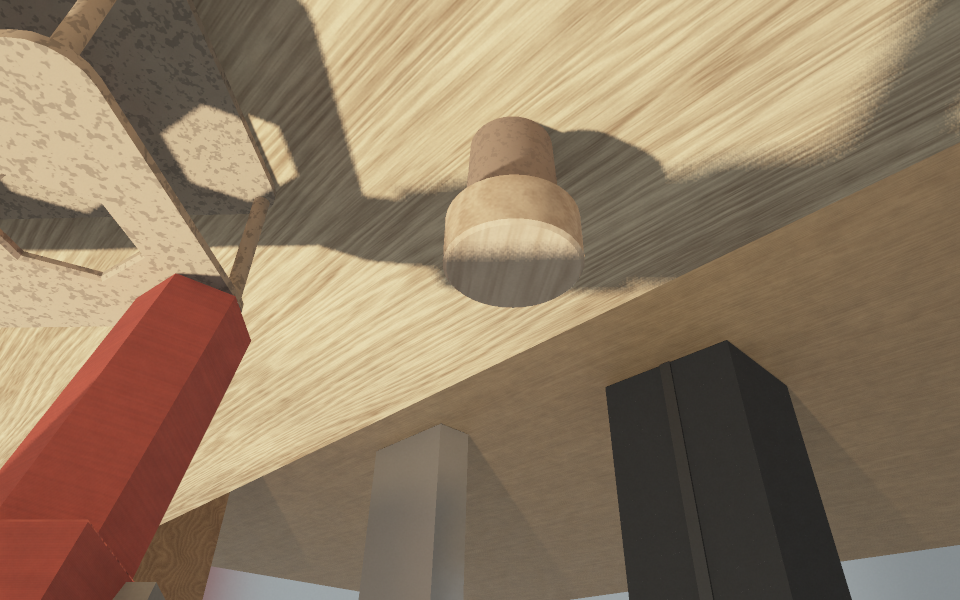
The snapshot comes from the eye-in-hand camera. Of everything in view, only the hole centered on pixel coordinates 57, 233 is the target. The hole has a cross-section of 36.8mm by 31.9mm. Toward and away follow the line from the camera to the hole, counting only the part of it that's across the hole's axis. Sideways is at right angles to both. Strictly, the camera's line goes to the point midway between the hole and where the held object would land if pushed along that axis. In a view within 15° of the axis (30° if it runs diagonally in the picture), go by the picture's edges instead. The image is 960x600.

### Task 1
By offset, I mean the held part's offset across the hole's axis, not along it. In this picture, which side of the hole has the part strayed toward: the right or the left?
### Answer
It has strayed toward the right.
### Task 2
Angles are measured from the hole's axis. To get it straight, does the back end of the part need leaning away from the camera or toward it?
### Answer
Away from the camera
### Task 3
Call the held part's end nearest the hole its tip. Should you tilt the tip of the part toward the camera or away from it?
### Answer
toward
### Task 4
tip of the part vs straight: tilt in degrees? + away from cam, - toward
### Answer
+14°
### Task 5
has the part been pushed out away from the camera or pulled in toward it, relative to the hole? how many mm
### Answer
pushed out away from the camera, 10.3 mm
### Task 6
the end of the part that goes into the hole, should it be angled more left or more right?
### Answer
left
